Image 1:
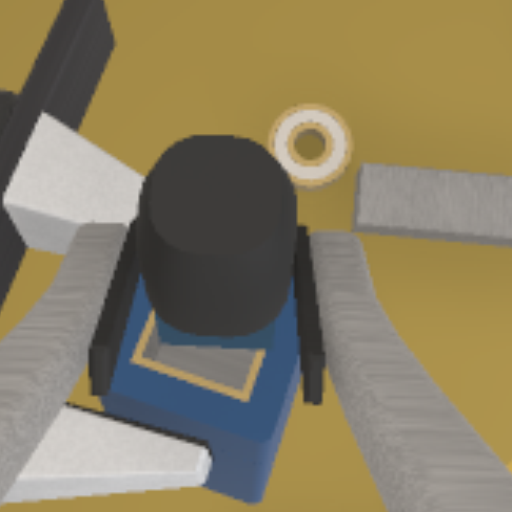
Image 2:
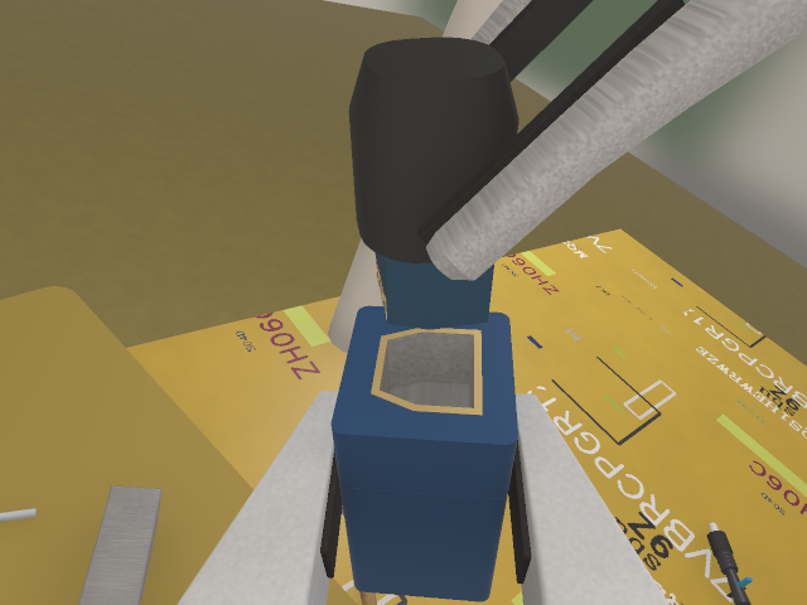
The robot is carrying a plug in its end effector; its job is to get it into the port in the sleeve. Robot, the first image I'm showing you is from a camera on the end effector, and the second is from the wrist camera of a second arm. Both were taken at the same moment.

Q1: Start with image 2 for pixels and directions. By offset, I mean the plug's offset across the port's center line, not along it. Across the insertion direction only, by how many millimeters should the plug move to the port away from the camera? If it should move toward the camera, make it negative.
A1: -1.8 mm
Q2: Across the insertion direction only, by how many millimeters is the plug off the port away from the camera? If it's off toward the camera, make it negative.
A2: +1.8 mm
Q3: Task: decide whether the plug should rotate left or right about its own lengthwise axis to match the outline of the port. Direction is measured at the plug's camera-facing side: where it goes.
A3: left
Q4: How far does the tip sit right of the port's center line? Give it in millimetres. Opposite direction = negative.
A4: -0.3
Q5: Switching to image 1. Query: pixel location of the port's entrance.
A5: (207, 330)
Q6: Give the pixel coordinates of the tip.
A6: (219, 300)
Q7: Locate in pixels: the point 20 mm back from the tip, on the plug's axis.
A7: (217, 241)
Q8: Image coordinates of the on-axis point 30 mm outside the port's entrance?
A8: (204, 249)
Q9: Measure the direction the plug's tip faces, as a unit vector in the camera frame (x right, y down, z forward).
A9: [0.00, 0.50, 0.86]
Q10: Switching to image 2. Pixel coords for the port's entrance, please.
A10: (428, 366)
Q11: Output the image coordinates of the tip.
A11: (427, 295)
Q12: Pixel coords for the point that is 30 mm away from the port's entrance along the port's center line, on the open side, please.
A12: (432, 195)
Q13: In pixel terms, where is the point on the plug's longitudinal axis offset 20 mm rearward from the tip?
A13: (430, 168)
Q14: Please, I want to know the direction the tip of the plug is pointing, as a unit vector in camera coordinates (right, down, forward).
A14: [0.01, 0.77, 0.64]
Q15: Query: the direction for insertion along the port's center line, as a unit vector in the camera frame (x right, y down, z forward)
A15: [0.01, 0.77, 0.63]
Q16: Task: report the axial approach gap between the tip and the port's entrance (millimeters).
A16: 12.8
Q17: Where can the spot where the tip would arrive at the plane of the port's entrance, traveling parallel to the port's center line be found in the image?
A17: (426, 358)
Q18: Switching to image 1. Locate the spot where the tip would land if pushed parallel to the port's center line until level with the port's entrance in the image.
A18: (220, 331)
